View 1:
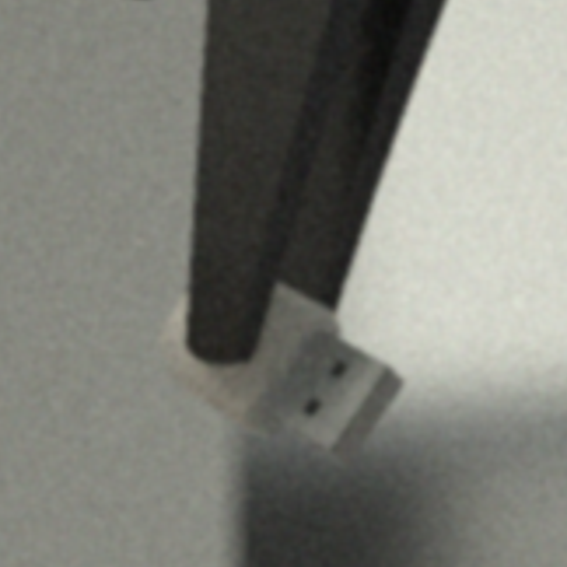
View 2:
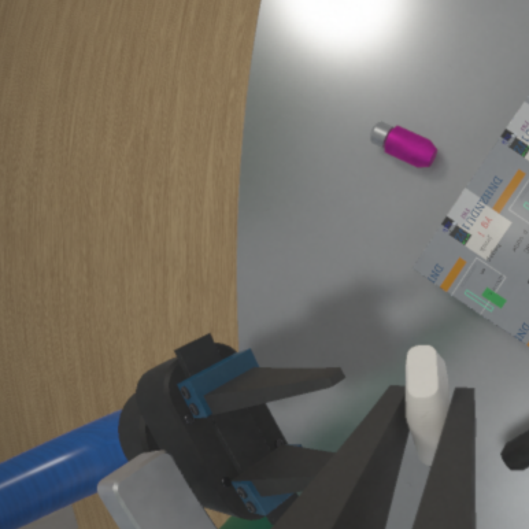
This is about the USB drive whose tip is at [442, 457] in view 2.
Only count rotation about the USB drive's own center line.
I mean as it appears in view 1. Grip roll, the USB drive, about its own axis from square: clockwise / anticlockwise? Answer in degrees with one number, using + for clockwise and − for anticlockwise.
9
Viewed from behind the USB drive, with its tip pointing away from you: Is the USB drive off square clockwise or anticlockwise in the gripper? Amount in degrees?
9° anticlockwise
